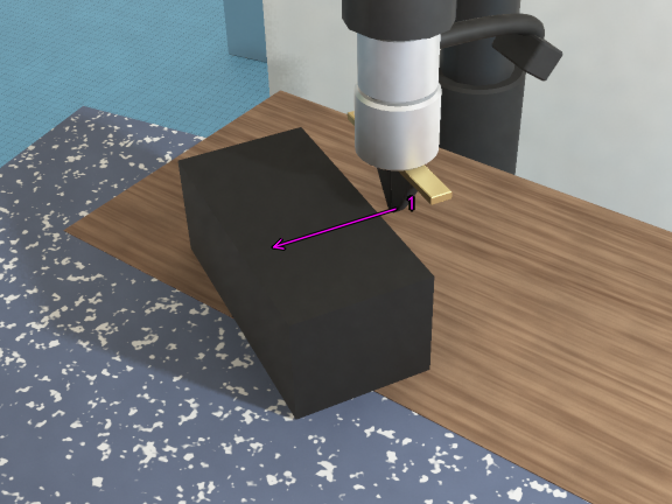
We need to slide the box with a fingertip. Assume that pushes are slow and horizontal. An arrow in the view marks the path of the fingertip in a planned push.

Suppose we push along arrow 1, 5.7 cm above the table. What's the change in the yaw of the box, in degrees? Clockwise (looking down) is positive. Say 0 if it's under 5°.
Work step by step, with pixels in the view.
The push goes from (395, 208) to (273, 247).
In the view, it goes mostly left.
The center of mass is at (298, 260). Projected to the push's height, it's at (297, 239).
The push's line passes through the center of mass.
Pushing left, through the center of mass, slides it with almost no turn.
Answer: 0
